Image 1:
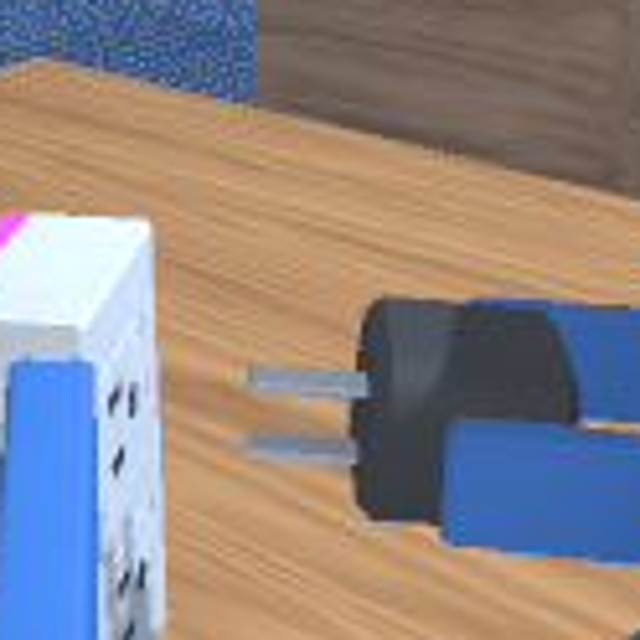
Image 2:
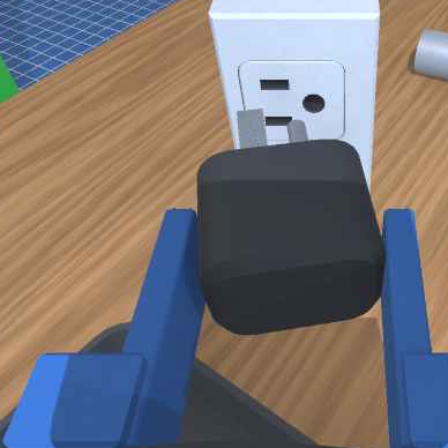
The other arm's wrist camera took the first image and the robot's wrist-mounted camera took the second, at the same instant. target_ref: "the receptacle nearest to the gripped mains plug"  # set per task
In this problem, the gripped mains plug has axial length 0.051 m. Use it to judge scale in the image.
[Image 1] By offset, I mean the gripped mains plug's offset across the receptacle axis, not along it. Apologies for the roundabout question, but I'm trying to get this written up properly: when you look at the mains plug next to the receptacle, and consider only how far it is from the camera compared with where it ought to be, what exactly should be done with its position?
Move it farther from the camera
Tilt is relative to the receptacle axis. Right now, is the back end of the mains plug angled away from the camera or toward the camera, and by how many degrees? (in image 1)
Away from the camera, 12 degrees
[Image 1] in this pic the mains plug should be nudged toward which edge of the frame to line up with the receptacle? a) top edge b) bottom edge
b
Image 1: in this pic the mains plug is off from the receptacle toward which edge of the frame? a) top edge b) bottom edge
a
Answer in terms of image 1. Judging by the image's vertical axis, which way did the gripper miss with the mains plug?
Up
